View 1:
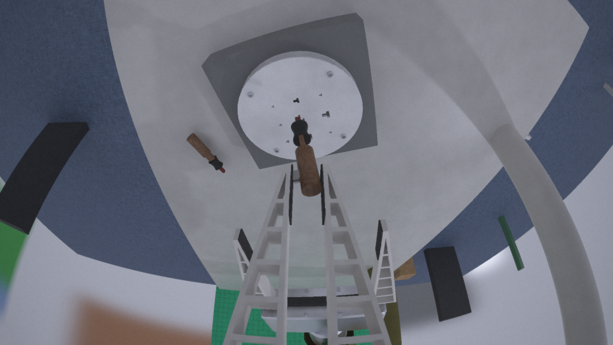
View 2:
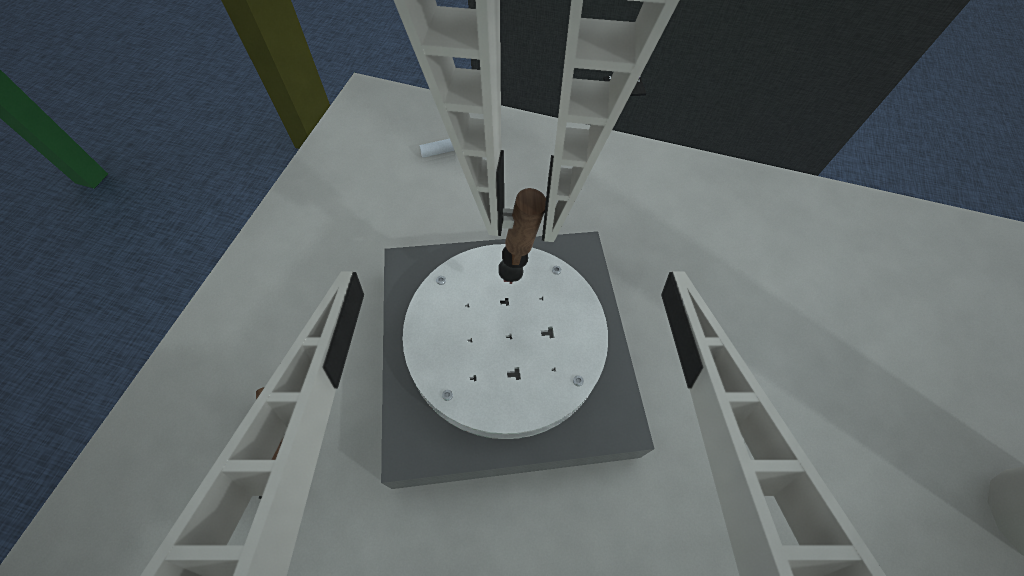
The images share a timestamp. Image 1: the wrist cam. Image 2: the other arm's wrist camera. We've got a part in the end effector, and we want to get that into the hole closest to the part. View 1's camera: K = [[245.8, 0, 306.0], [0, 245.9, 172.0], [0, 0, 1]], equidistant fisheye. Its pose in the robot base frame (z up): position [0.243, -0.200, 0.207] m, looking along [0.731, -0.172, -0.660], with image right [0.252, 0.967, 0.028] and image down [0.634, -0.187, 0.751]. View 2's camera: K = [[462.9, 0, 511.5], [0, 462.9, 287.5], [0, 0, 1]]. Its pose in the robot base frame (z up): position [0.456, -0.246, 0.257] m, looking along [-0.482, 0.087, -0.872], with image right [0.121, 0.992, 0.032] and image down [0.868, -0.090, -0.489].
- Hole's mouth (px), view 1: (296,100)
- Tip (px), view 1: (297,117)
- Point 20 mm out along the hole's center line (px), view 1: (296,115)
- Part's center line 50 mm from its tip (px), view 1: (307,170)
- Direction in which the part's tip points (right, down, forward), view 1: [-0.15, -0.77, 0.62]
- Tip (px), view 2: (507,280)
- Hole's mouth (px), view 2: (504,302)
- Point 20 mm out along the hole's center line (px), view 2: (505,283)
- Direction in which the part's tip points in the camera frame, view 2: [-0.14, 0.43, 0.89]
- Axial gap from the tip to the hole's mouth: 23.0 mm
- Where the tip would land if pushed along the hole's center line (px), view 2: (506,302)
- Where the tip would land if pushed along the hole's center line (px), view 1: (297,100)

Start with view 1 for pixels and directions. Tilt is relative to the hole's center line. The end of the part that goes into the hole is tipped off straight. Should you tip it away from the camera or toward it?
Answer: away

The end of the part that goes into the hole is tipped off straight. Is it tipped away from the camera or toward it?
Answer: toward

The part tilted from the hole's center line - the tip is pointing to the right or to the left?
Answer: Left

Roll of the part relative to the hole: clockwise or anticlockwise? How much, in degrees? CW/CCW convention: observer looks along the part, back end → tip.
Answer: Can't tell exactly from this view: probably between 24° clockwise and 11° anticlockwise. A closer look or another angle would help.

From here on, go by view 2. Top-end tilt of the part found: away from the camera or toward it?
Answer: The top end is tilted 3° toward the camera.

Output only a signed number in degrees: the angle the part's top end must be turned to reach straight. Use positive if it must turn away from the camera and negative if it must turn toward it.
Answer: 3
